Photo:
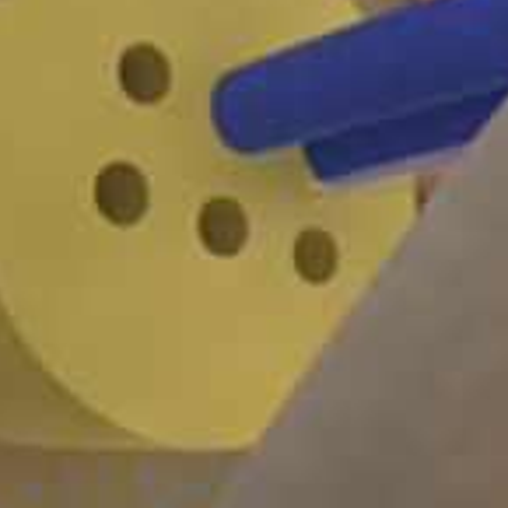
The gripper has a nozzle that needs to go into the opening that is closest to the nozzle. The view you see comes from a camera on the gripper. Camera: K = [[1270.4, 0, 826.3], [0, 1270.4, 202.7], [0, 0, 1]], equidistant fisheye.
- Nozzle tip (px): [315, 190]
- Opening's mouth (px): [223, 226]
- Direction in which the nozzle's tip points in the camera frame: [-0.82, 0.07, 0.56]
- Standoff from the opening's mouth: 24.1 mm
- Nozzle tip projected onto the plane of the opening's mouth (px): [200, 217]
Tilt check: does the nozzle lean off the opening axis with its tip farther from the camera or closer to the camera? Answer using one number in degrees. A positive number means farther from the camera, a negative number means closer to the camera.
6
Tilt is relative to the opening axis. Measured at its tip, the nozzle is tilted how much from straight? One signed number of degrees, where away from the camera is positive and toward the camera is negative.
+6°
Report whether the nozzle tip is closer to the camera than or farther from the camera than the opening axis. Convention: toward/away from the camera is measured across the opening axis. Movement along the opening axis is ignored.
Closer
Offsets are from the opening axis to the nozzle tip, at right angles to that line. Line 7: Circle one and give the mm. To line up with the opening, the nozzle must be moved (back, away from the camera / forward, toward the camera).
Back, away from the camera, 3.1 mm
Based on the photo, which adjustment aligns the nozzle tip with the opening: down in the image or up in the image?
Down
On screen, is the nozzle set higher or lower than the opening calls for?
higher
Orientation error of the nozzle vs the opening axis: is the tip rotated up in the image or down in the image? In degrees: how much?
Up, 3°
